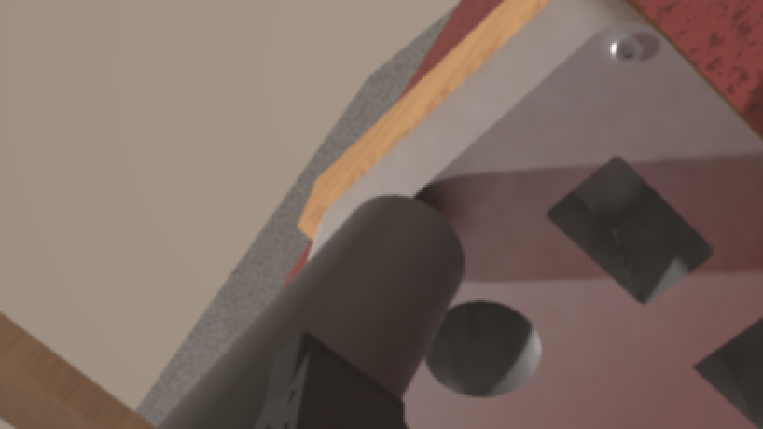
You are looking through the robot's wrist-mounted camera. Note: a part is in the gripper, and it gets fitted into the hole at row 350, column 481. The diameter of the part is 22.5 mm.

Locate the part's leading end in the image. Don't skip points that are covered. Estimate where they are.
(406, 247)
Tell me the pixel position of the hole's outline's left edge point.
(422, 348)
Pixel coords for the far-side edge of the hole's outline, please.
(479, 397)
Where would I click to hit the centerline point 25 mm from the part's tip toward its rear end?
(345, 335)
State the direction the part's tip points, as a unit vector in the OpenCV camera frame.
[0.35, -0.28, 0.90]
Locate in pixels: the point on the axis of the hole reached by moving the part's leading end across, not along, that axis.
(482, 368)
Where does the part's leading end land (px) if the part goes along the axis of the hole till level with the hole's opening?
(408, 232)
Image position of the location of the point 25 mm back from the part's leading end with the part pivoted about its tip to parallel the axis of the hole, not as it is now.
(395, 344)
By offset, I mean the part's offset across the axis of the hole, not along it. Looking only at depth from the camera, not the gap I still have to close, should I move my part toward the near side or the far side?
Toward the far side.
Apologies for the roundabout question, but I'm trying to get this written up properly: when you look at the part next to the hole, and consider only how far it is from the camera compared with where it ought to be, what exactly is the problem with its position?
It's too close to the camera
